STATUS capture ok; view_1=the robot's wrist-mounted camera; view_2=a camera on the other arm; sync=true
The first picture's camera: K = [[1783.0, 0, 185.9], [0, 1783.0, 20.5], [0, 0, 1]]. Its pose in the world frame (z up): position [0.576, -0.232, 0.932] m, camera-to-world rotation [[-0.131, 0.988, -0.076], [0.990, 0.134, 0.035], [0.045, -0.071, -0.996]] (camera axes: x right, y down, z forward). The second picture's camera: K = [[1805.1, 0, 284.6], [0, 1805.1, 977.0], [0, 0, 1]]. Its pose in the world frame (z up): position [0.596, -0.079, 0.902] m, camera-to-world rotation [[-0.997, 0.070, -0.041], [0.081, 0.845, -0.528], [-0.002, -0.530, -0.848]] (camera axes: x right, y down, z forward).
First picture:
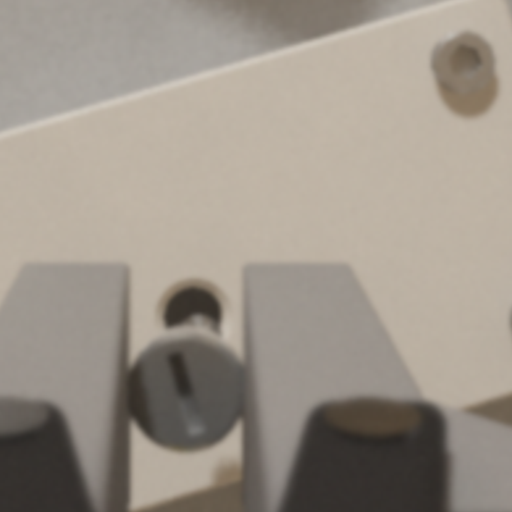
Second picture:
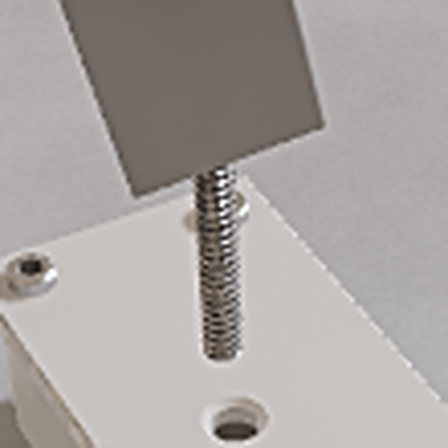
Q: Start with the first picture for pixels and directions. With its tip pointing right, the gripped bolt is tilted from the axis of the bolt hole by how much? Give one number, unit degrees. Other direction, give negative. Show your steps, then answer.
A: Tip at (199, 339)
30 mm back along its center line: (187, 388)
If it were straight, that would be at (224, 389)
The difference has a component of 37.1 px left
At about 15.53 px/mm, that's 37.1 / 15.53 = 2.4 mm
Its back end leans asin(2.4 / 30) = 5° that way, so its tip points right
Answer: 5
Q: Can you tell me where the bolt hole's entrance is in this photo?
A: (193, 317)
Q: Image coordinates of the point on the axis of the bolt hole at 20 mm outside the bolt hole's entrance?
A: (207, 343)
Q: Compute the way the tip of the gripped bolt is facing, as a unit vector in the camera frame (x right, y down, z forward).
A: [0.03, 0.07, 1.00]
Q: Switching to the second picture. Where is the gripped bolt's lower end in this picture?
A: (223, 351)
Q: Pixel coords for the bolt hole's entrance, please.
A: (234, 419)
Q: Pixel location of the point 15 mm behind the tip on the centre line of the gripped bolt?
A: (215, 206)
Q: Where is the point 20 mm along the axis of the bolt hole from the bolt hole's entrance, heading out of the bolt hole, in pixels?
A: (228, 245)
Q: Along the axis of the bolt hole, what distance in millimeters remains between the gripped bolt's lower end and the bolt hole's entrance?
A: 8.4 mm
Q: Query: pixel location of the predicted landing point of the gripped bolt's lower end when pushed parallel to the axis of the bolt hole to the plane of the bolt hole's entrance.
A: (225, 420)
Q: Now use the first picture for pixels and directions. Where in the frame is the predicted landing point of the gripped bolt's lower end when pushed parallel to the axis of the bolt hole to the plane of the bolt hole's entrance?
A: (194, 328)
